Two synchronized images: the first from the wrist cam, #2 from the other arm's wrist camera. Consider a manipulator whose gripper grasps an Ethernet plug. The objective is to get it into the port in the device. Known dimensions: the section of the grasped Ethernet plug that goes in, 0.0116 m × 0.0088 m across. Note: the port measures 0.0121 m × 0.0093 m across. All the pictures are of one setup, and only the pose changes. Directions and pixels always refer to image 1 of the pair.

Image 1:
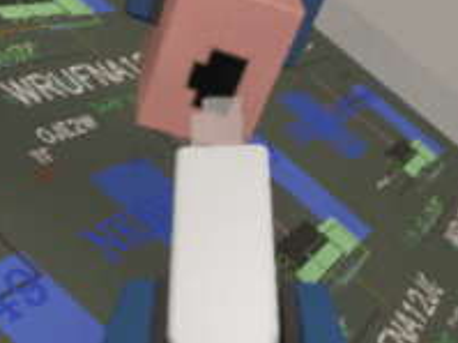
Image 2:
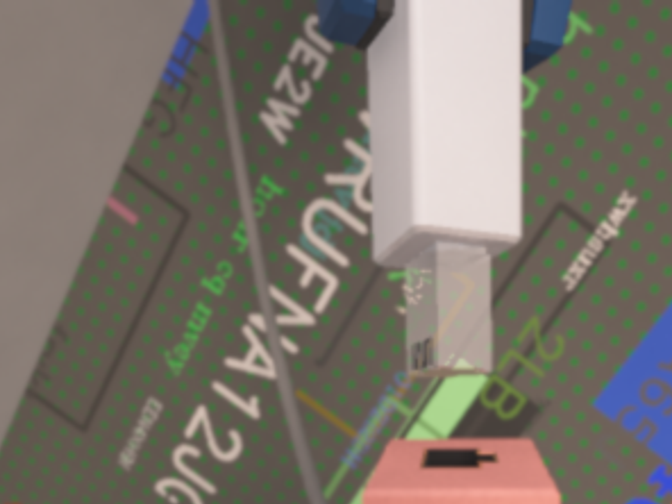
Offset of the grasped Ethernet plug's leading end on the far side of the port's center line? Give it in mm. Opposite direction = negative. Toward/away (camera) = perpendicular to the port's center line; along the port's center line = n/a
2.0
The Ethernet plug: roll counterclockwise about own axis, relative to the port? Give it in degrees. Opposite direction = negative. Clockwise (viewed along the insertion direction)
24
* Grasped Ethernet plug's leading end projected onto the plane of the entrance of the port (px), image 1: (220, 93)

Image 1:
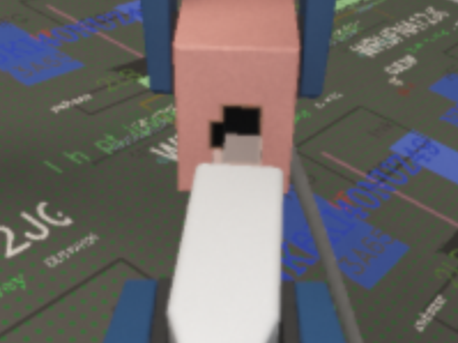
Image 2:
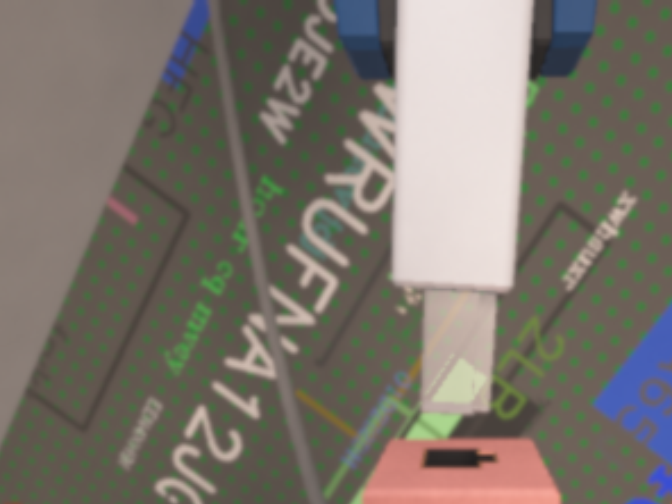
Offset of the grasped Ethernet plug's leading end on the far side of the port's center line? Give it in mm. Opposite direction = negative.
2.1
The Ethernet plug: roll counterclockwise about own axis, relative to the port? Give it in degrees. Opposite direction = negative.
0
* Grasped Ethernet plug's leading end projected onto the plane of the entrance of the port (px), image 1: (243, 144)

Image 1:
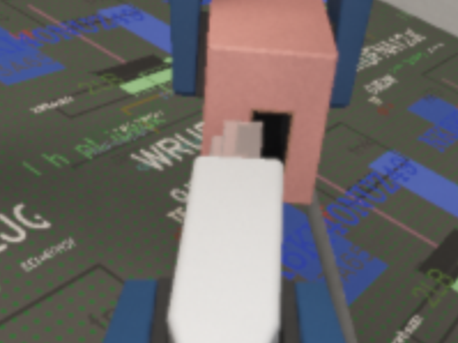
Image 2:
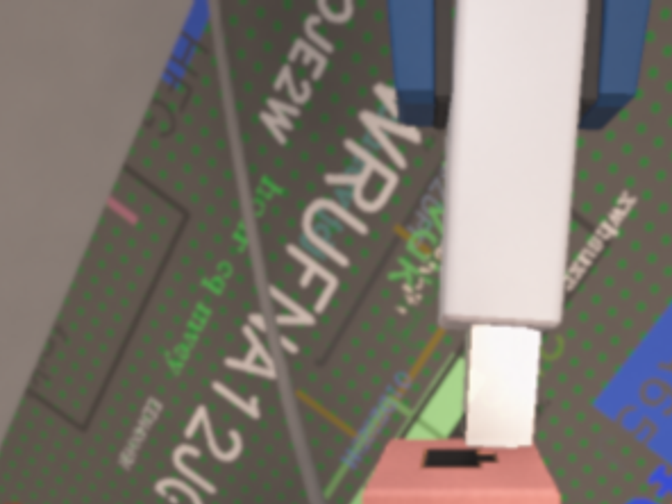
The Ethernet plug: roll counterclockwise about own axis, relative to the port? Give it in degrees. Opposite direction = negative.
4
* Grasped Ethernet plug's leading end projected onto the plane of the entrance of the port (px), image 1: (242, 142)

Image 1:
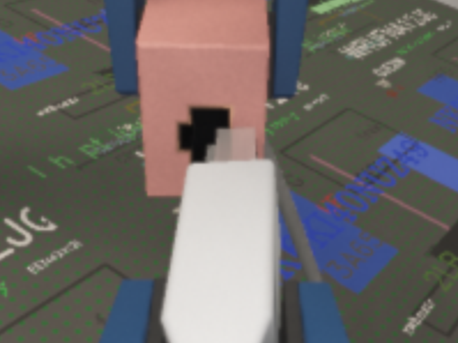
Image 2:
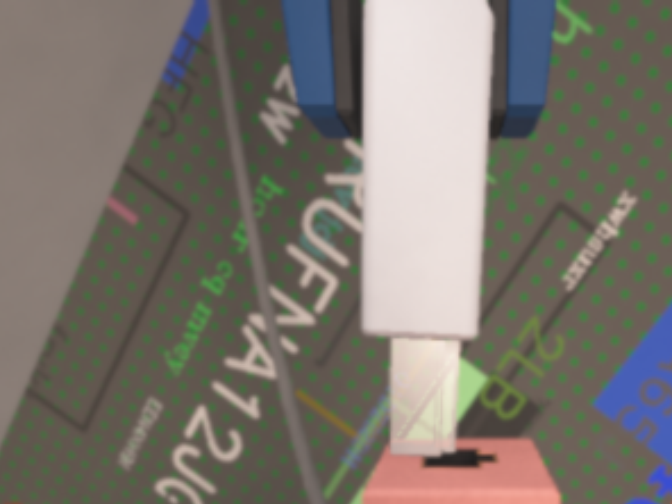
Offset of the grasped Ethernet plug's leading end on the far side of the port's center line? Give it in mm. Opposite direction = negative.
3.1
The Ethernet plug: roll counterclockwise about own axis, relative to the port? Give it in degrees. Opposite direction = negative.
7
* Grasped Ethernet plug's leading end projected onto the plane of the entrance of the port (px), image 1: (239, 153)

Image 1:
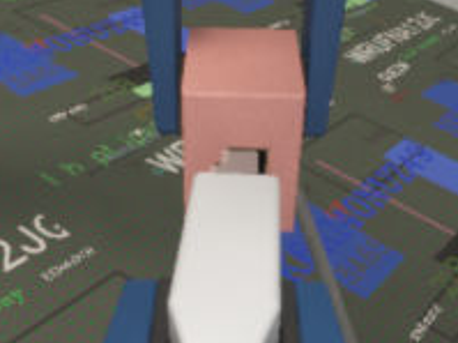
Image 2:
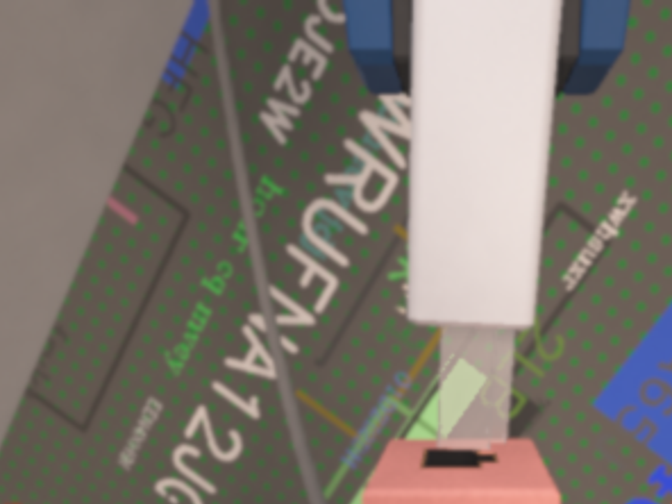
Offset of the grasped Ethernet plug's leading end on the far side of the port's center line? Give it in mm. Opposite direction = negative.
-1.7
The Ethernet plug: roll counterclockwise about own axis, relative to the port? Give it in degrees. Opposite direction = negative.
0
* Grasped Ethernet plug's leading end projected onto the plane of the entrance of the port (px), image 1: (239, 169)
